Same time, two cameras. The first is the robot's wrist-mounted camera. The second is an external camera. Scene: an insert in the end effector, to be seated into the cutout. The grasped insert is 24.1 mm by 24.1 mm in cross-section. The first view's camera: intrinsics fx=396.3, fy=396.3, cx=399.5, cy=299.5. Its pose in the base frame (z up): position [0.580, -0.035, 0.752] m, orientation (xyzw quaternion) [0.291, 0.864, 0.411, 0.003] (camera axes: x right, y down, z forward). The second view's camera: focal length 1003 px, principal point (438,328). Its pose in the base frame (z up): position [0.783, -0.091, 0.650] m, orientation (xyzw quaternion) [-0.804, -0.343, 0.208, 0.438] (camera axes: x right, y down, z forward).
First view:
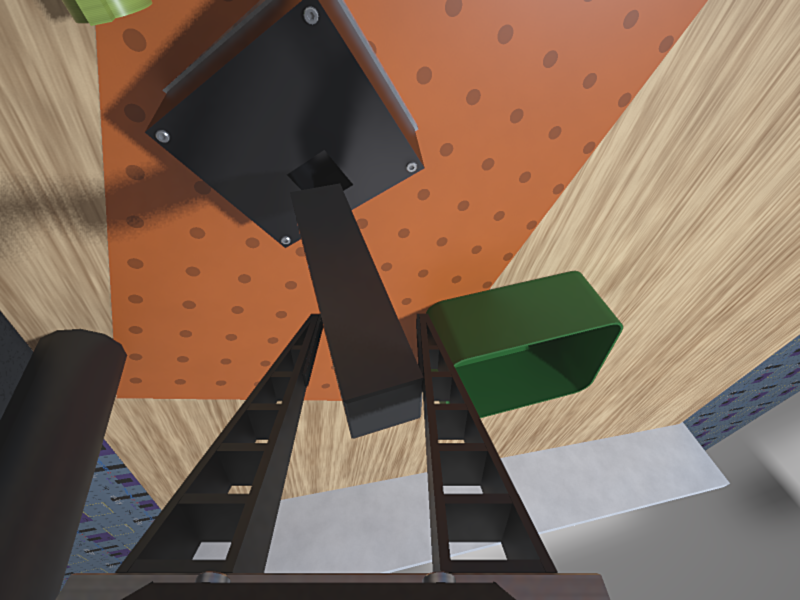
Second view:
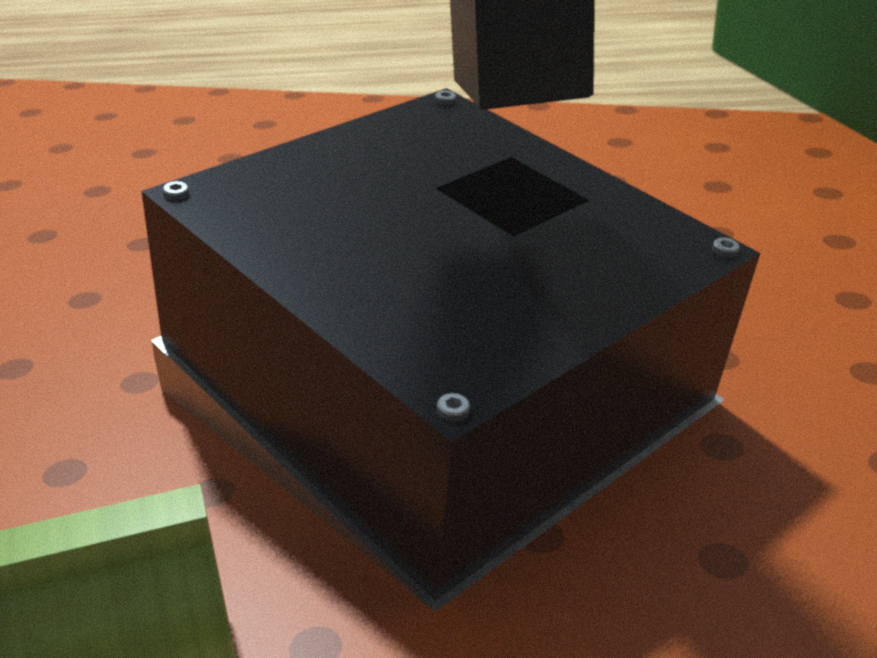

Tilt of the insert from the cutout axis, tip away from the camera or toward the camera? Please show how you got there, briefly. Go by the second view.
Tip at (521,90)
10 mm back along its center line: (520,43)
If it were straight, that would be at (526,46)
The difference has a component of 3.1 px away from the camera
At about 1.86 px/mm, that's 3.1 / 1.86 = 1.7 mm
Its tail end leans asin(1.7 / 10) = 10° that way, so its tip points toward the camera
=> Toward
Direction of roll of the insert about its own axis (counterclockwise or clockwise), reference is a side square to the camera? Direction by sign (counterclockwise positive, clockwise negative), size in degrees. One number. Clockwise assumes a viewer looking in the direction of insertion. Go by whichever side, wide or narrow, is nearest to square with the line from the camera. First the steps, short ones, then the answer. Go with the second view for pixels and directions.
Across its tip, its midline runs from (470,96) to (571,85)
Square to the camera, that would run from (468,93) to (574,88)
So it's rolled about 15° counterclockwise
=> +15
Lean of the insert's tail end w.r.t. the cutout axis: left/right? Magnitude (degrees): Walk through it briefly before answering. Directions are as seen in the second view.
Tip at (521,90)
10 mm back along its center line: (520,43)
If it were straight, that would be at (526,46)
The difference has a component of 7.0 px left
At about 4.79 px/mm, that's 7.0 / 4.79 = 1.5 mm
Its tail end leans asin(1.5 / 10) = 9° that way, so its tip points right
=> Left, 9 degrees
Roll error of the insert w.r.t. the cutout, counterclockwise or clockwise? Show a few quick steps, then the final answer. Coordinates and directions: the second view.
Across its tip, its midline runs from (470,96) to (571,85)
Matched to the cutout, that would run from (483,102) to (556,79)
So it's rolled about 31° clockwise
=> Clockwise
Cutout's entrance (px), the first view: (320,179)
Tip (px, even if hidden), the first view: (318,208)
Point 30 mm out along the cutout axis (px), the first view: (319,215)
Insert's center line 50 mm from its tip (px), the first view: (340,272)
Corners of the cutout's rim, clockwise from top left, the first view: (286,174), (324,149), (353,184), (317,206)
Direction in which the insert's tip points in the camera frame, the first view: [-0.31, -0.69, 0.66]
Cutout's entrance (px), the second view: (512,194)
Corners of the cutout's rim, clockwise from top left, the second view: (434,188), (511,156), (590,200), (513,236)
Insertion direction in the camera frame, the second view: [-0.06, 0.78, 0.62]
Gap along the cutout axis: 25.8 mm
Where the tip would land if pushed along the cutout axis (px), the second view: (508,195)
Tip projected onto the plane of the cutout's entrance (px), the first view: (319,178)
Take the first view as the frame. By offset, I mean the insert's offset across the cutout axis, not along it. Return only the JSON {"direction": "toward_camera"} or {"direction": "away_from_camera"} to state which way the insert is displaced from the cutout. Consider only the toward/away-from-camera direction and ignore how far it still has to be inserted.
{"direction": "toward_camera"}
